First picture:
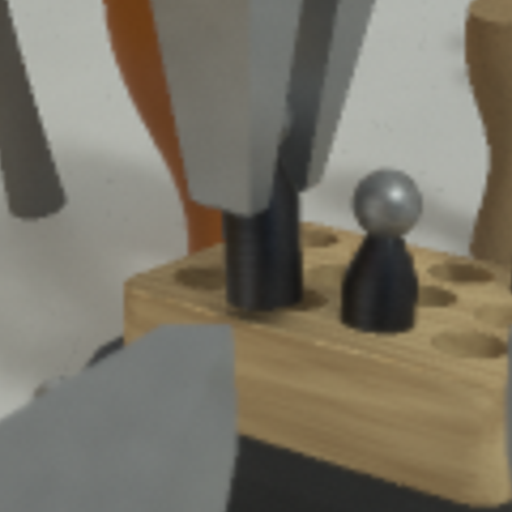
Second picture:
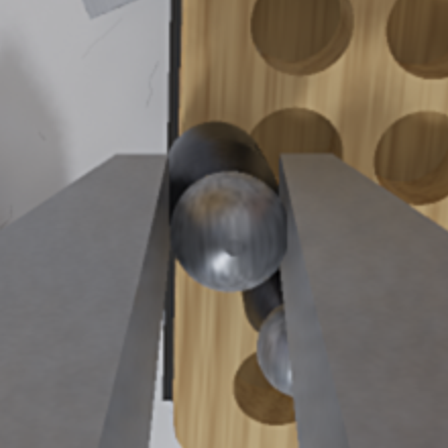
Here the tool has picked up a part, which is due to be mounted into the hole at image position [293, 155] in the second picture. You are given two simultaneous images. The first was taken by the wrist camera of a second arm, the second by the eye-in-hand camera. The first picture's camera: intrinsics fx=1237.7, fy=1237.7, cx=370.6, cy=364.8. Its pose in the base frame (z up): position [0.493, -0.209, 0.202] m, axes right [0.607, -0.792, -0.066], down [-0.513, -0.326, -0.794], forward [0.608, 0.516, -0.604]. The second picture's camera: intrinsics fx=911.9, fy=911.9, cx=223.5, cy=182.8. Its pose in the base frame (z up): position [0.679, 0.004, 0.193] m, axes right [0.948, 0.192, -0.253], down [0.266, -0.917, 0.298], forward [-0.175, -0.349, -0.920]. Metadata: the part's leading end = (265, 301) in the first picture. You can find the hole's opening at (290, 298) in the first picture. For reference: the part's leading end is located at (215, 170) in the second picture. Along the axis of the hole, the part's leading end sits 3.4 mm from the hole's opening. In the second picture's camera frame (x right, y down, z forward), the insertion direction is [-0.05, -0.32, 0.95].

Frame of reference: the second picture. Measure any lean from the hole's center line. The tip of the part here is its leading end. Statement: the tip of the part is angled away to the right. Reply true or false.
false

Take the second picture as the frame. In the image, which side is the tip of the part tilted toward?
Left

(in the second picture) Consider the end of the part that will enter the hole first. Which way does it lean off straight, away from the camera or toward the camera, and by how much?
Away from the camera, 6°

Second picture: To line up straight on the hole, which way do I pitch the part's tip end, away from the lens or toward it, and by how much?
Toward the lens, 6°

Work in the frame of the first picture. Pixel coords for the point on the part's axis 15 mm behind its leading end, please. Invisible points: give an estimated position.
(262, 233)

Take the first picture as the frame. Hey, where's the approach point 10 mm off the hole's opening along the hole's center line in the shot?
(292, 256)

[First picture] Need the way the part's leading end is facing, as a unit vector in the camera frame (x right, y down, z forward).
[0.02, 0.95, 0.32]

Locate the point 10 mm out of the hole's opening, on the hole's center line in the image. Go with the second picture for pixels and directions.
(301, 173)

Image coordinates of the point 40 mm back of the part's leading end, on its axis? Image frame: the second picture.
(229, 232)

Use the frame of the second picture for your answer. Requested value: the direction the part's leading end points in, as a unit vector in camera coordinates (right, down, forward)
[-0.06, -0.21, 0.98]

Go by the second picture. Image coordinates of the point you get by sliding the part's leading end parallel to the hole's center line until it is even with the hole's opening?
(214, 164)

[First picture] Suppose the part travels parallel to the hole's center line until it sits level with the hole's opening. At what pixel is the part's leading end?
(264, 315)
